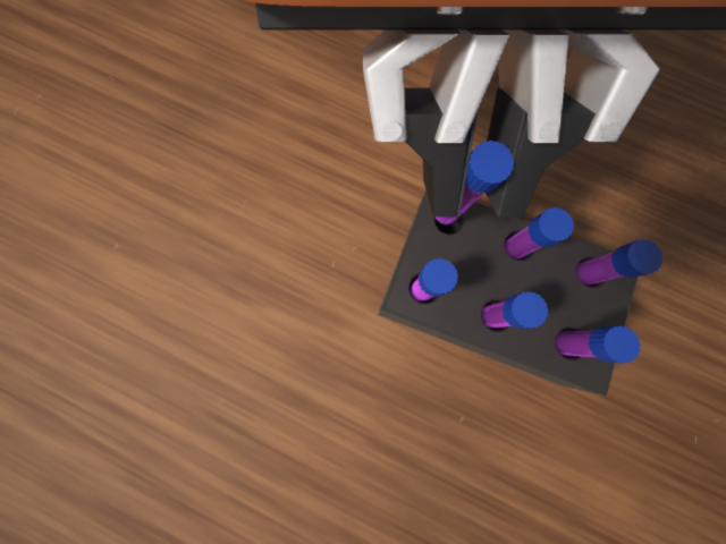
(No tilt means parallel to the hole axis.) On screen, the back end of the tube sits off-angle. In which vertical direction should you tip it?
Up
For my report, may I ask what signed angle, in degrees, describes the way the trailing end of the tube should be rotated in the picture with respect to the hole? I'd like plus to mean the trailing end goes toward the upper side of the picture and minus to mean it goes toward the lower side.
+4°
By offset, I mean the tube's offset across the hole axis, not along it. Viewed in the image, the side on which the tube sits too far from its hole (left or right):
Left
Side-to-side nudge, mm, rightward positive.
2.9 mm
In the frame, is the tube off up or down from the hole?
up
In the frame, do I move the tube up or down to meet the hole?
down
